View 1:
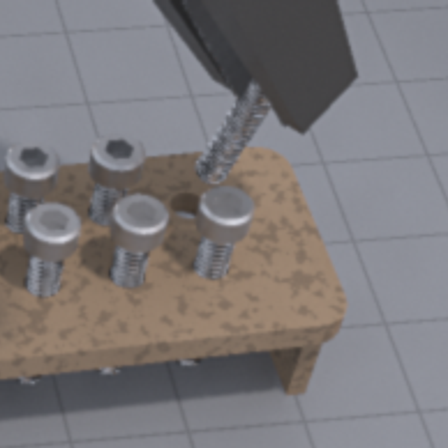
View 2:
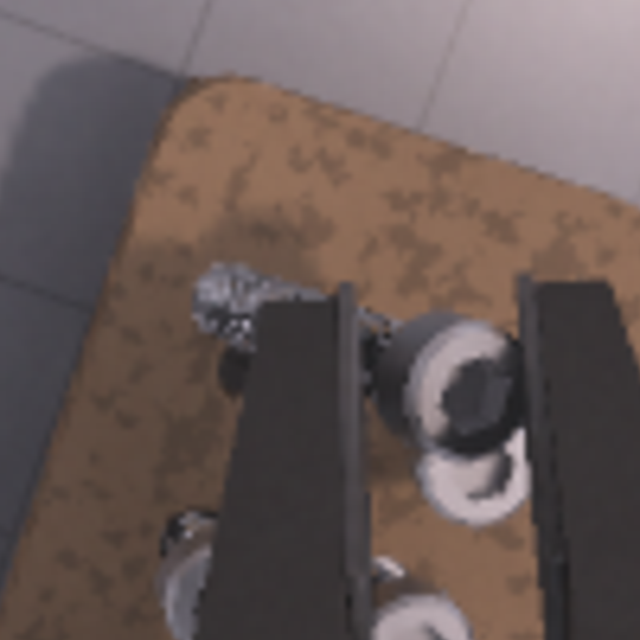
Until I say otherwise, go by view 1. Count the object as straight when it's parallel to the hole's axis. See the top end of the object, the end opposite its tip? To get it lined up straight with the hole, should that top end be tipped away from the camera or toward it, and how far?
Away from the camera, 11 degrees.
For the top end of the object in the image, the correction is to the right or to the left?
left
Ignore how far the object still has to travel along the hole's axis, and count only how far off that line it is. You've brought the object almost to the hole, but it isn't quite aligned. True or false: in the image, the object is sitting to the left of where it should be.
False
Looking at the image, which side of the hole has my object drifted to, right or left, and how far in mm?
Right, 2 mm
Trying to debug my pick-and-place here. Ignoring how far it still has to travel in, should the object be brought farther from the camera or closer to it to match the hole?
Closer
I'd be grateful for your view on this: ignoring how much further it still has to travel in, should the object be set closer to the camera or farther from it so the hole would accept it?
closer
